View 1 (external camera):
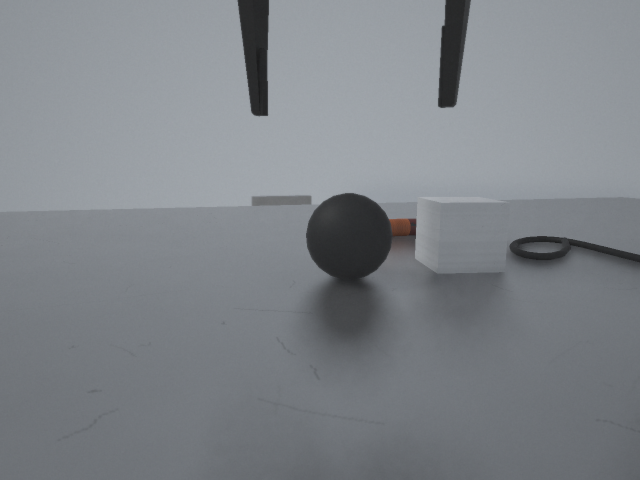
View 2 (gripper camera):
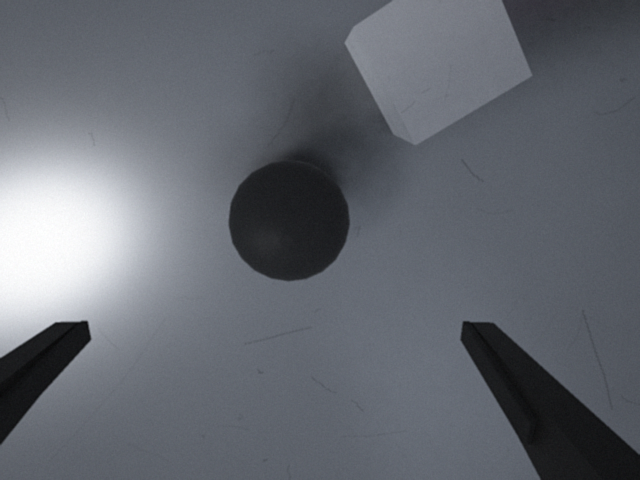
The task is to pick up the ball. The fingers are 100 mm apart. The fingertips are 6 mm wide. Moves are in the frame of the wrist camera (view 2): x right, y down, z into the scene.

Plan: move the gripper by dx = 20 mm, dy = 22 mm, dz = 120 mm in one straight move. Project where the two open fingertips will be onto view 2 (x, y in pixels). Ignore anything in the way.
(246, 321) and (424, 322)

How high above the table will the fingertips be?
-12 mm

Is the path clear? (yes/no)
no
